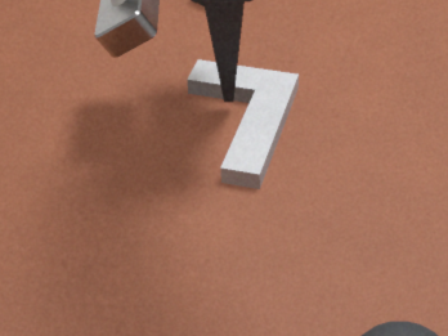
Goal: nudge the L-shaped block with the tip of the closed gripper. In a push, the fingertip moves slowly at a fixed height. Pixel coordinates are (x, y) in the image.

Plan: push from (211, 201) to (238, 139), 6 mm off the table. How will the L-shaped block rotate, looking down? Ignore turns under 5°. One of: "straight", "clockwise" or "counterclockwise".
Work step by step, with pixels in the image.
In the image, it goes mostly up.
The center of mass is at (250, 110).
The push's line passes through the center of mass.
Pushing up, through the center of mass, slides it with almost no turn.
Answer: straight
